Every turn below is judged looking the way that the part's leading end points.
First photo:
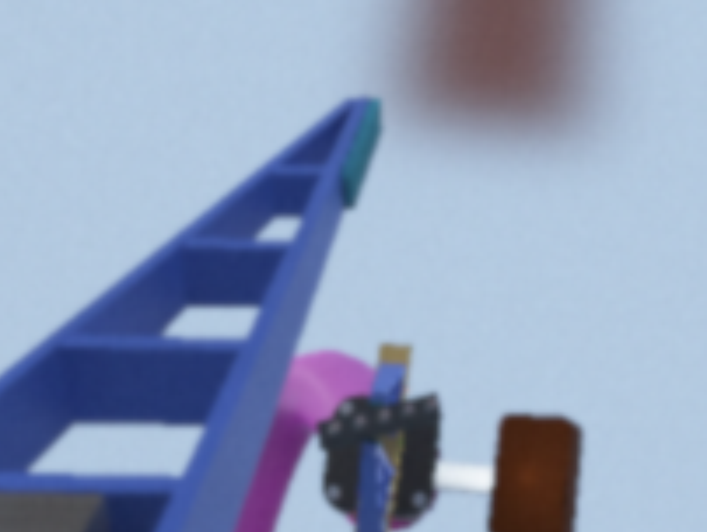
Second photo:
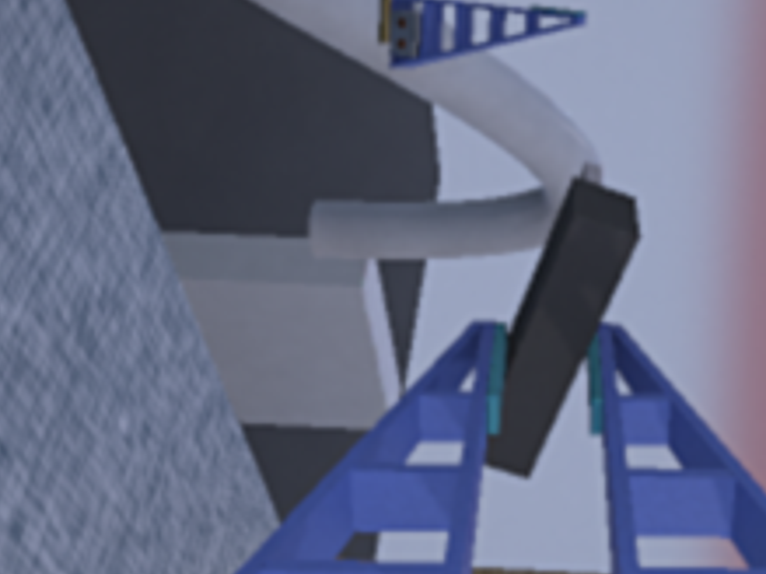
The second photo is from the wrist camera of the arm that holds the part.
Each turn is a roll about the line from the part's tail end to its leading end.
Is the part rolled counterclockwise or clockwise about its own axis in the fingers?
Clockwise
